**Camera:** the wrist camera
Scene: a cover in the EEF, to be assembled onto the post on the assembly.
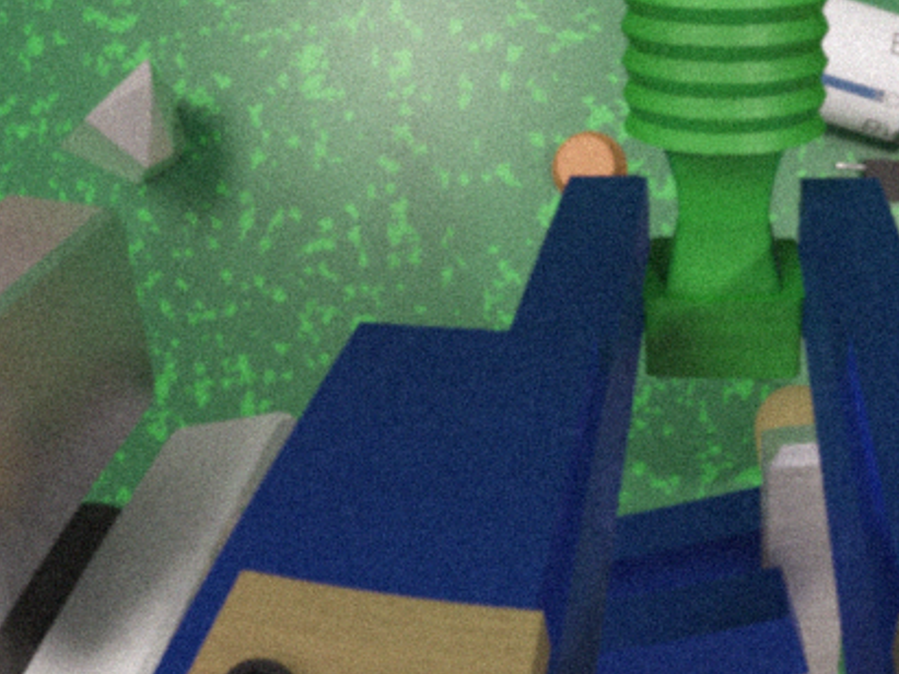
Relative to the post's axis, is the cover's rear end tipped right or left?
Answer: Right
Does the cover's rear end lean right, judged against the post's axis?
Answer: Yes
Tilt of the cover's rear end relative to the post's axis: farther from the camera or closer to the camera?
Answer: Closer
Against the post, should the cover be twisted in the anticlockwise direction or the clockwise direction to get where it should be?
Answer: anticlockwise
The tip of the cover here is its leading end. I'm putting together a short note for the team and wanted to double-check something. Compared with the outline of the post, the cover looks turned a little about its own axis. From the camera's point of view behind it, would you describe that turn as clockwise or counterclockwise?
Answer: Clockwise
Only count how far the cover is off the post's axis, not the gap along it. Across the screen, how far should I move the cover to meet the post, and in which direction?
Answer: 9.5 mm to the right
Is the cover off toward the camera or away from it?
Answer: away
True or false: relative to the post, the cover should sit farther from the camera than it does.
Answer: False
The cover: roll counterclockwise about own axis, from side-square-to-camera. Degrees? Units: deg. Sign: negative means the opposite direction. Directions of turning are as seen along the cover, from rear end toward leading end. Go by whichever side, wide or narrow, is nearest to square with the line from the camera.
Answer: 0
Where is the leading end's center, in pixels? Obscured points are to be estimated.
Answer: [723, 343]
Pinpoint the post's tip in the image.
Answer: [806, 433]
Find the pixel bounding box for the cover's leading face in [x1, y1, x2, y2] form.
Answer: [644, 310, 800, 380]
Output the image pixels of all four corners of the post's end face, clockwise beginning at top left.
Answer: [777, 427], [829, 422], [835, 440], [782, 445]
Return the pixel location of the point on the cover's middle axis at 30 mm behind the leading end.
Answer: [724, 93]
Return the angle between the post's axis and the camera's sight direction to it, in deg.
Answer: 52°
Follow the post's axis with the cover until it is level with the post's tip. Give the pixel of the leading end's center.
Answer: [726, 423]
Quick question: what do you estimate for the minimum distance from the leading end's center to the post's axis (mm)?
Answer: 9.8 mm
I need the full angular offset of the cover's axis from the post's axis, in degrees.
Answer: 3°
